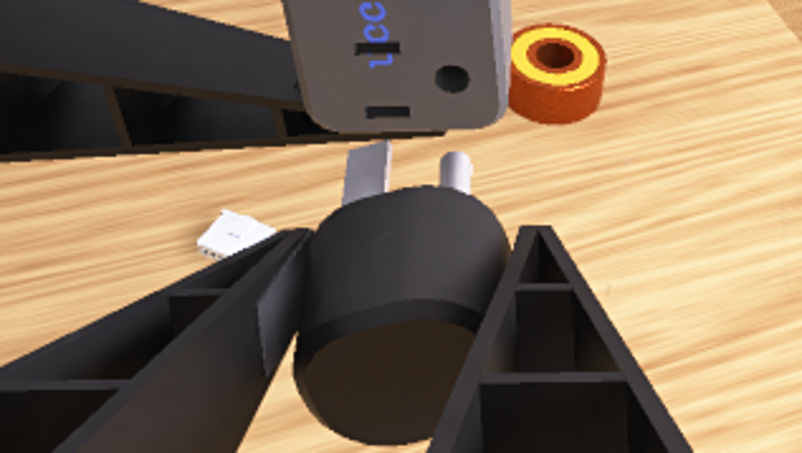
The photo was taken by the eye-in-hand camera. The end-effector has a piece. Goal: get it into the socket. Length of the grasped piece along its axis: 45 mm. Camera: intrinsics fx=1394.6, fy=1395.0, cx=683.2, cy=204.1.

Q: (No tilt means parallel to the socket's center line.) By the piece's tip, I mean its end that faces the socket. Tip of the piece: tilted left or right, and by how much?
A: Left by 2.1°
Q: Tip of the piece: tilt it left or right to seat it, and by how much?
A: Right by 2.1°
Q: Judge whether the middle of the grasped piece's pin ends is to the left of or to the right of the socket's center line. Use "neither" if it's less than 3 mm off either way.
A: neither
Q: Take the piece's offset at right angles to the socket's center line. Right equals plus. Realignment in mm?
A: -2 mm
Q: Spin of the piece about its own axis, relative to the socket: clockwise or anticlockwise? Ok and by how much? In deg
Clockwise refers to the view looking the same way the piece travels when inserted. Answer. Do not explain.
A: 13.5° anticlockwise
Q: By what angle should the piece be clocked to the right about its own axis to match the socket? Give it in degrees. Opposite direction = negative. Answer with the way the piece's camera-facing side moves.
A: +13.5
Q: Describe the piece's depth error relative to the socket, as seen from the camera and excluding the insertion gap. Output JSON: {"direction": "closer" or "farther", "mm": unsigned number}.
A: {"direction": "farther", "mm": 4}
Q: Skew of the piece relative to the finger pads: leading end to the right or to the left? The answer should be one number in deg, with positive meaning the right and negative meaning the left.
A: -5.8
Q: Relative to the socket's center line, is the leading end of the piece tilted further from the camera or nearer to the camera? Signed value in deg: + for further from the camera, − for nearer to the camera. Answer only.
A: +5.2
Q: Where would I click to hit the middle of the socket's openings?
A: (414, 80)
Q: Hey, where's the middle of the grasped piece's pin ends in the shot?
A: (418, 171)
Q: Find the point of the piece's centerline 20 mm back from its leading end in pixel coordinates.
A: (412, 256)
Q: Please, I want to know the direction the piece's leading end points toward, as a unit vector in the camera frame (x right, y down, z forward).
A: [-0.11, -0.61, 0.78]
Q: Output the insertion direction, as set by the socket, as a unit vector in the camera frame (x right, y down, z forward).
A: [-0.06, -0.68, 0.73]
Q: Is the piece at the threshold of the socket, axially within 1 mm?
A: no
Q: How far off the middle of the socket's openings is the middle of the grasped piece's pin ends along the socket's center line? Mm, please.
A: 17 mm
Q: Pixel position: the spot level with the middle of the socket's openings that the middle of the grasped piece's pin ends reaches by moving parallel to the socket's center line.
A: (427, 100)
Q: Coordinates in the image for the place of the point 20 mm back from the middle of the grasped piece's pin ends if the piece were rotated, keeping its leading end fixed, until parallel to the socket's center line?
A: (406, 265)
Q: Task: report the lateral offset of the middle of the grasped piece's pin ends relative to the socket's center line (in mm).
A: 4
